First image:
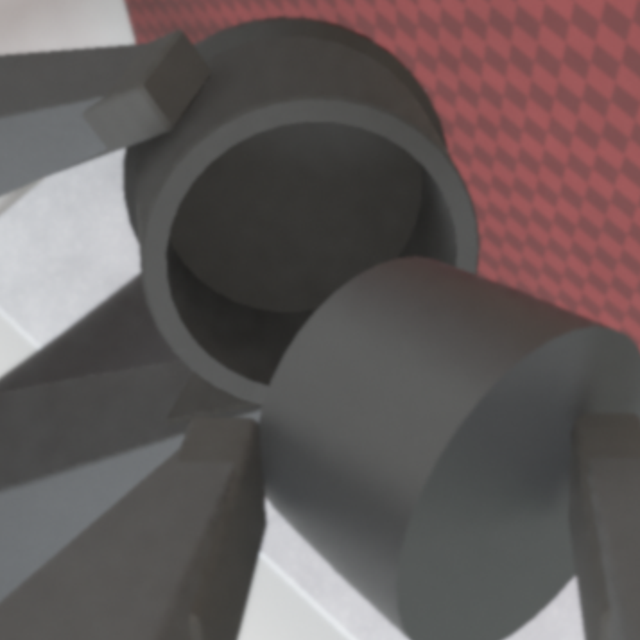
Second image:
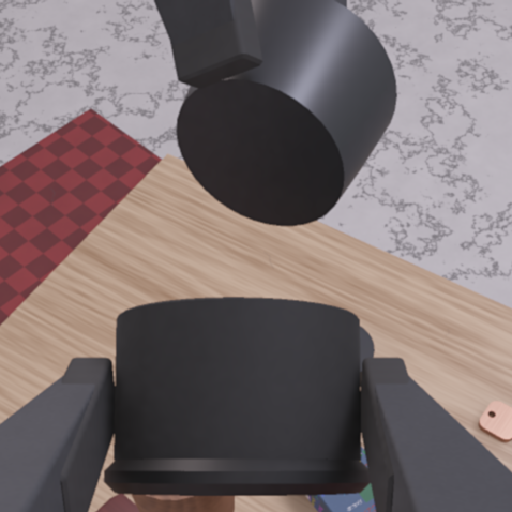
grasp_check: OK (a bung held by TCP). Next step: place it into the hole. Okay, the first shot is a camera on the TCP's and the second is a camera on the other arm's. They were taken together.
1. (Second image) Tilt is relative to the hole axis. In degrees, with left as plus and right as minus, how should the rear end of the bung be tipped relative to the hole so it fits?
+22°

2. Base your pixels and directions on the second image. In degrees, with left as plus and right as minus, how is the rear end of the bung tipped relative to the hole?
-22°

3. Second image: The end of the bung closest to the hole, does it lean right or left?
It leans left.

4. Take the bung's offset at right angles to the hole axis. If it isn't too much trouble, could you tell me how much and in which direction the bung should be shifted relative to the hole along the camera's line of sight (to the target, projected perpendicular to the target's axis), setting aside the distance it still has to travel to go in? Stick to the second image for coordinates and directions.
0.6 mm toward the camera

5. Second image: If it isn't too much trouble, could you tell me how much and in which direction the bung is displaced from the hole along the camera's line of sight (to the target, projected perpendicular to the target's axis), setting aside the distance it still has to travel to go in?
0.6 mm away from the camera

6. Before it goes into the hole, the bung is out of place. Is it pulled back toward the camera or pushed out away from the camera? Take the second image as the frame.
Pushed out

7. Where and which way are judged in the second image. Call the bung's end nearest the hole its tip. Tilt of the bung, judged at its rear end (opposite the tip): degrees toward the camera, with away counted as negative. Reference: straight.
-27°

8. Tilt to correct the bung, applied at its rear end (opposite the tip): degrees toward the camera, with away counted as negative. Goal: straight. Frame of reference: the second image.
27°

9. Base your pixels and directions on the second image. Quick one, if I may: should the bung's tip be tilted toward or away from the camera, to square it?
Away

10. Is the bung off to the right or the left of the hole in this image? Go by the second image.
The right

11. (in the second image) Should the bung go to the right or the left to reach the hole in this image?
The left
